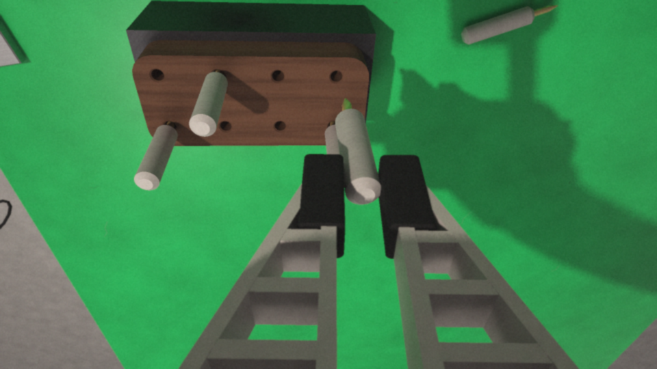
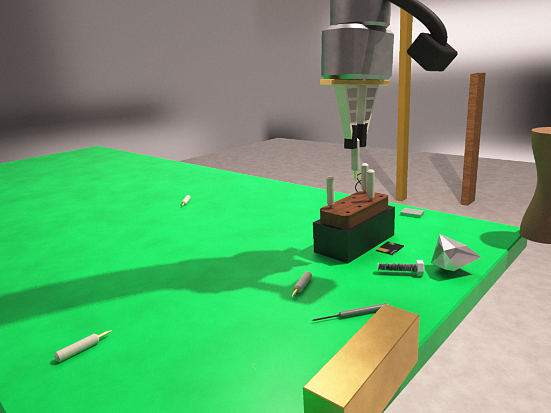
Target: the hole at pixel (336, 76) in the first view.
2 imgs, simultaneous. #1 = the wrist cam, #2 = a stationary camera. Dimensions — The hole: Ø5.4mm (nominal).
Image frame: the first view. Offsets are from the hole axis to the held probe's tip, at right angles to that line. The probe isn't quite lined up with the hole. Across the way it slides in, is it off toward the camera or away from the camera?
toward
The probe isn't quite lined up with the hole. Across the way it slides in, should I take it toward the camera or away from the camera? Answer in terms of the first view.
away
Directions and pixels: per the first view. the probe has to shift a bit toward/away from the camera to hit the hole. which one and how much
away, 11.5 mm
